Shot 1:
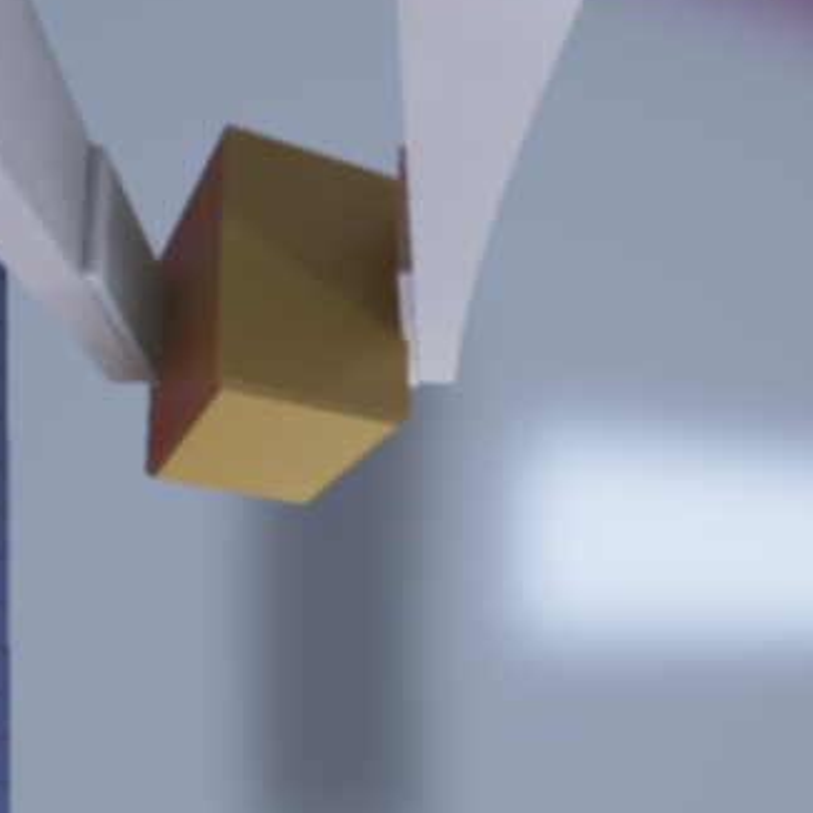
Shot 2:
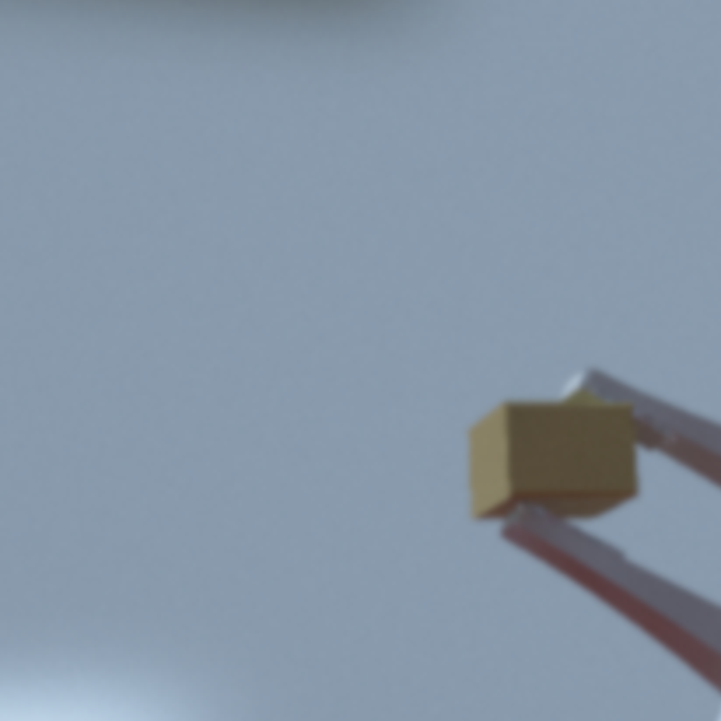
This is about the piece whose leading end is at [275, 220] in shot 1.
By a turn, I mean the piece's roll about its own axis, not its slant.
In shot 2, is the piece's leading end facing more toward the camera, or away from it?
Toward

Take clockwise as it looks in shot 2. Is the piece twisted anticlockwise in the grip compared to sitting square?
Yes
